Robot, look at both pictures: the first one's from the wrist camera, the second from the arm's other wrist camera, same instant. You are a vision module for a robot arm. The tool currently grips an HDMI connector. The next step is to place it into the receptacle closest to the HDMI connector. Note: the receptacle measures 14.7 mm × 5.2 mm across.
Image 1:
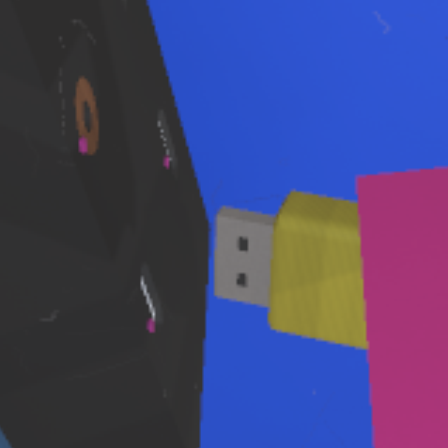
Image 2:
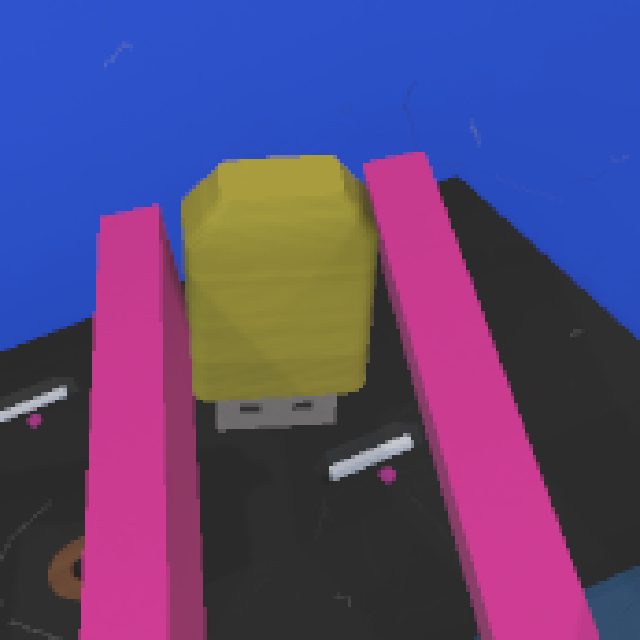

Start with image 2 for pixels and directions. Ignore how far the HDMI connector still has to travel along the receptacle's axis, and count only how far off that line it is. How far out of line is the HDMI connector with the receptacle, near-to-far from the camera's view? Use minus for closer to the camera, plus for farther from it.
-3.7 mm
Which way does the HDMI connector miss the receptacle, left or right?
left
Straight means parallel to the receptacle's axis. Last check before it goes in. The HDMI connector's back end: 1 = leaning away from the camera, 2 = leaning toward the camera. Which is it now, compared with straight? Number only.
2
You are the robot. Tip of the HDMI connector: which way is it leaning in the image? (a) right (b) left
b
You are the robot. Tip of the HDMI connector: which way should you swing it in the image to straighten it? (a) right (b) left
a
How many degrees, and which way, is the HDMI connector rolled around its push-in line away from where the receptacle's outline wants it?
17.1° clockwise.
